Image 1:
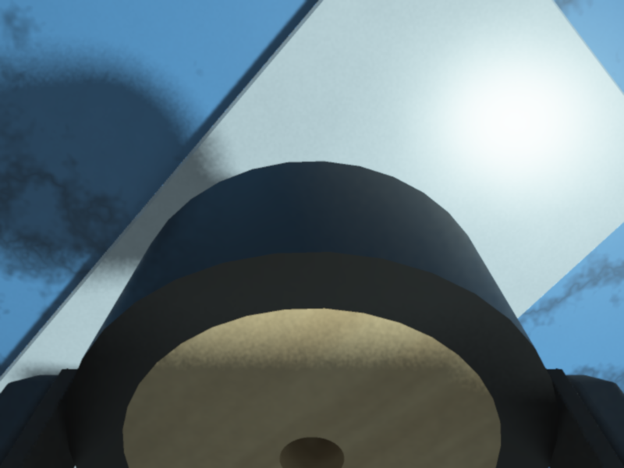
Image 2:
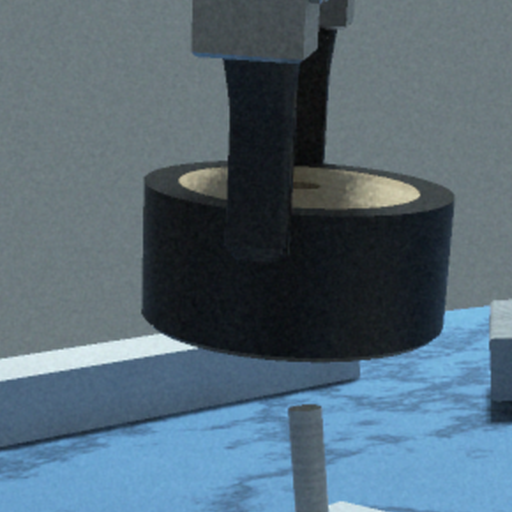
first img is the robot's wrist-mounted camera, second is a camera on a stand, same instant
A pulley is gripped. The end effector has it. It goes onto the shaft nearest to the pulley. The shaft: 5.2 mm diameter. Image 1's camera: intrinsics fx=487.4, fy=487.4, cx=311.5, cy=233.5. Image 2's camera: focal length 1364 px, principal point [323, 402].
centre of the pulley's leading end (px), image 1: [311, 323]
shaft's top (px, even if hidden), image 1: [336, 274]
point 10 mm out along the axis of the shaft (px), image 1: [347, 305]
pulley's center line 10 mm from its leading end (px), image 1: [311, 381]
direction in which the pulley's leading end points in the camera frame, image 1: [0.00, -0.47, 0.88]
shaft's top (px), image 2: [304, 407]
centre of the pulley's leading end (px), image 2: [292, 319]
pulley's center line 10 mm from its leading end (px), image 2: [296, 252]
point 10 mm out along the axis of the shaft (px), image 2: [300, 343]
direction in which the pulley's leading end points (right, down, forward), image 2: [-0.06, 0.95, 0.32]
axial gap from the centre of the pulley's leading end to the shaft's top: 14.4 mm
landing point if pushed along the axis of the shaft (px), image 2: [299, 415]
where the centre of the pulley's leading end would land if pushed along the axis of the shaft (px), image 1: [301, 275]
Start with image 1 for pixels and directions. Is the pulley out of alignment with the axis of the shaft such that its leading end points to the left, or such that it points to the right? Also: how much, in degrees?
right, 8.3 degrees
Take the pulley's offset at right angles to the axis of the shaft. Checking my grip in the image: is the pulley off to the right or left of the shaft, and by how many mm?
Left, 5.2 mm
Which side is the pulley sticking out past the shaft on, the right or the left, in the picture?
left
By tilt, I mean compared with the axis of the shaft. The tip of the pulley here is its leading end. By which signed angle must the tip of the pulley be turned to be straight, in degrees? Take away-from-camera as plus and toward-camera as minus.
+5.9°
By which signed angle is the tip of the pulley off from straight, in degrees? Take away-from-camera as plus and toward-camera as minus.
-5.9°
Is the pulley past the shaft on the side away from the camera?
No
